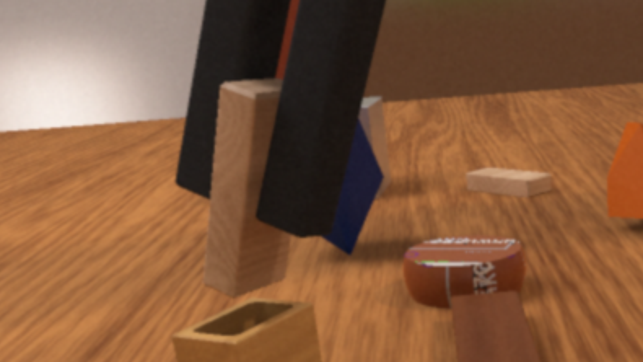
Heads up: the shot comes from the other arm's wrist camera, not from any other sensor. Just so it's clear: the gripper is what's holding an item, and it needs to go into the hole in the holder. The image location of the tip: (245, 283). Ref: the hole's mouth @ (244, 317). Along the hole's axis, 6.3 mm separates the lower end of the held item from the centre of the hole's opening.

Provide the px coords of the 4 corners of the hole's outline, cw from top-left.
(188, 331), (253, 300), (297, 304), (234, 337)

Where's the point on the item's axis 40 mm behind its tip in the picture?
(264, 113)

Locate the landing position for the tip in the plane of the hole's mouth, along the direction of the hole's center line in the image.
(249, 309)

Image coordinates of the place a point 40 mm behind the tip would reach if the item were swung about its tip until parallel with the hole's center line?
(211, 105)

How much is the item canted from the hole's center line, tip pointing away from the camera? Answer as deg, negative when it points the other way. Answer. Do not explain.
10

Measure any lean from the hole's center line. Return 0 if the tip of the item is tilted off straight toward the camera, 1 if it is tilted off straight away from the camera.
1

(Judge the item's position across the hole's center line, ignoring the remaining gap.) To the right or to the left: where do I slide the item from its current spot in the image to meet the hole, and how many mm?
To the left, 1.5 mm

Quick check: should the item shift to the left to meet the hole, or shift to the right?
It should shift to the left.

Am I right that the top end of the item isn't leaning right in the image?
No

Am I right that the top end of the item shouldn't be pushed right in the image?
Yes

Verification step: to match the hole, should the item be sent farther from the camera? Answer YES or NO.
NO

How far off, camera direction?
6.0 mm too far from the camera.

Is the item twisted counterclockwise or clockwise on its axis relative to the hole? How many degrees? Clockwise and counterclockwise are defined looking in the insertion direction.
Clockwise, 1 degree

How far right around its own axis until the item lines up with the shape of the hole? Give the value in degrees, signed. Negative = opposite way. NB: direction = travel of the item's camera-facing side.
1
